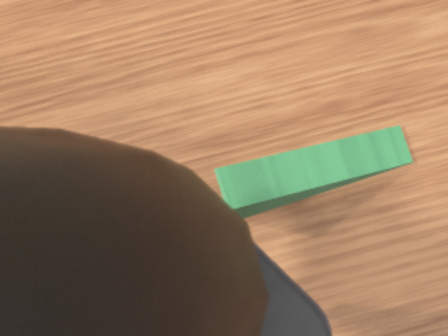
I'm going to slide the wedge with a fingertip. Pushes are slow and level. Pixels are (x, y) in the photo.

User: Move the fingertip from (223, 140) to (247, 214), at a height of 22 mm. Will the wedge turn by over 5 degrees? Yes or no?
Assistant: Yes
